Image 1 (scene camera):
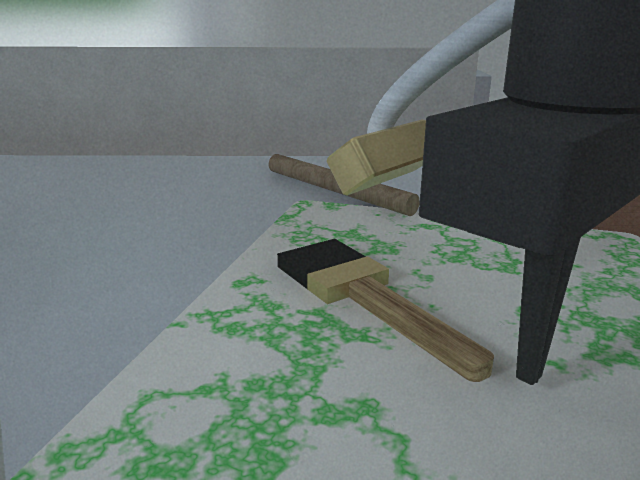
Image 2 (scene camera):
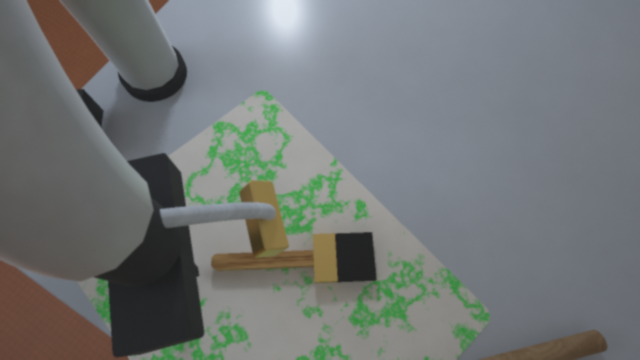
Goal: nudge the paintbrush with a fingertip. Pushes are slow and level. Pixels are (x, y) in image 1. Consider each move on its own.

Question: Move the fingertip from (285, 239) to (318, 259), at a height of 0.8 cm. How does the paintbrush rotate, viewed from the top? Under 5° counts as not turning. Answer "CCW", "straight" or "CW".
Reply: straight

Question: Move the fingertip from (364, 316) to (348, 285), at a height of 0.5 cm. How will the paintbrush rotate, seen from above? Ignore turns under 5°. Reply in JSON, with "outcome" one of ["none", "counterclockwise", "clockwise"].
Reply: {"outcome": "none"}

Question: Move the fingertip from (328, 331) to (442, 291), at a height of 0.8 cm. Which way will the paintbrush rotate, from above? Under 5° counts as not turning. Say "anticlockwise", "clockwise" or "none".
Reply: anticlockwise

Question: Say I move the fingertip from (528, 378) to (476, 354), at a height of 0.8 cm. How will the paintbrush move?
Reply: It slides along with almost no turn.
